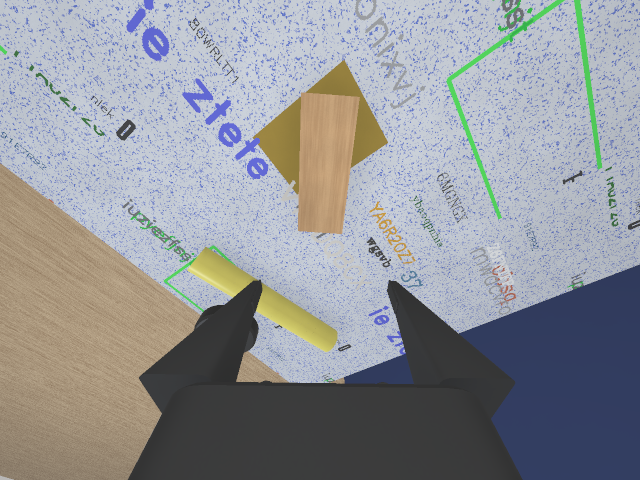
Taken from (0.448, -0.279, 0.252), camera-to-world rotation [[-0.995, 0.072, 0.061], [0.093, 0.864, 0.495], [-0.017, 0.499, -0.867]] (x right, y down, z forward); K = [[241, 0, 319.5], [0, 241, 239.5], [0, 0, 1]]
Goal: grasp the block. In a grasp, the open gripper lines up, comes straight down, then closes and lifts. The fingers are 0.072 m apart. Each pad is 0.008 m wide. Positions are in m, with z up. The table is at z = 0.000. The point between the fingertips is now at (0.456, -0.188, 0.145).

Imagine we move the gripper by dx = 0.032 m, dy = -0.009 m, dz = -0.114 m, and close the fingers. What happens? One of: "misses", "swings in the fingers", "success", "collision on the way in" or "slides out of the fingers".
collision on the way in

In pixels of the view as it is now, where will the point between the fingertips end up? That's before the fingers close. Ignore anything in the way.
(291, 202)

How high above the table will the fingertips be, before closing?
0.032 m
